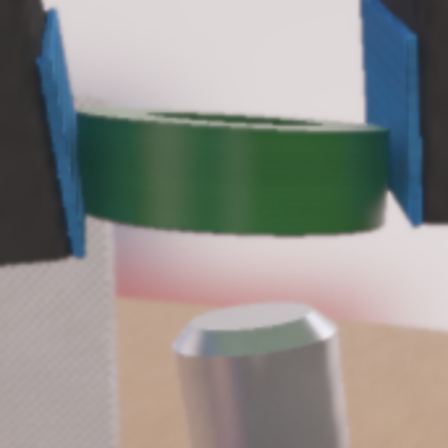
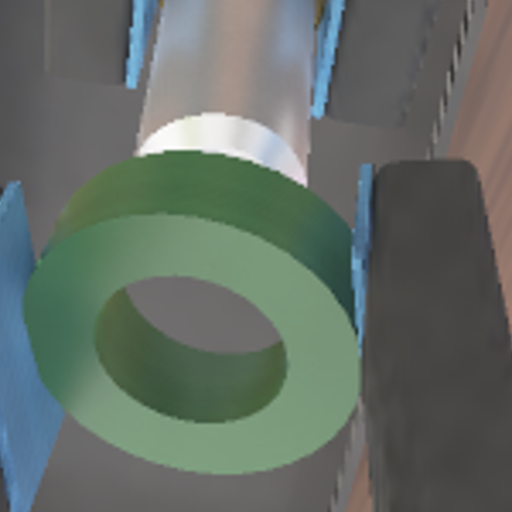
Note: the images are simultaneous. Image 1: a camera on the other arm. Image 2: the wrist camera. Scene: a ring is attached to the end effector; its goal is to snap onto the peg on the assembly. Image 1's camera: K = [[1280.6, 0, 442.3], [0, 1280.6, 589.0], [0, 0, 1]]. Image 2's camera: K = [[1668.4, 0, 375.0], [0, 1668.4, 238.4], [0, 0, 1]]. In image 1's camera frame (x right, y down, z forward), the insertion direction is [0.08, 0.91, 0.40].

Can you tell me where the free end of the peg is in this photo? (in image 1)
(252, 315)
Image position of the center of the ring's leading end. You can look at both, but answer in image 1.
(235, 217)
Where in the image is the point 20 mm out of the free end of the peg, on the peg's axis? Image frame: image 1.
(220, 94)
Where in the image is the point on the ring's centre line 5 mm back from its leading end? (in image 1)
(236, 162)
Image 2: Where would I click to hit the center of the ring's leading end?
(214, 283)
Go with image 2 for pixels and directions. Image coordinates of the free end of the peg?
(217, 200)
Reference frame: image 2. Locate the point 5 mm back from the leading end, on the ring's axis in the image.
(200, 321)
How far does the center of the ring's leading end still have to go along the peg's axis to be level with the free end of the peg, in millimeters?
9 mm
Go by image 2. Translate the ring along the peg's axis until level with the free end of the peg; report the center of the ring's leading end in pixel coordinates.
(221, 220)
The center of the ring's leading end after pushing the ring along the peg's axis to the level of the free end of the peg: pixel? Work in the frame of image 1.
(249, 311)
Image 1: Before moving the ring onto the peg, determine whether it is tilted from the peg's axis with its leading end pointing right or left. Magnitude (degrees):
9° left
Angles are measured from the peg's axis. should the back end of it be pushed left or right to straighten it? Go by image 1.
left
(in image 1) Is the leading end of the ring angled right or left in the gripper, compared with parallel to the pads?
left
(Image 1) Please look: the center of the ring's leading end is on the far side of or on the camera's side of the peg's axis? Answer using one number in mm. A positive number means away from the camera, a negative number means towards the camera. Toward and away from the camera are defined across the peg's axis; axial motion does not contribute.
2
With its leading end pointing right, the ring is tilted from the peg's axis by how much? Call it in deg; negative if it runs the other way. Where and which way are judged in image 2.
8
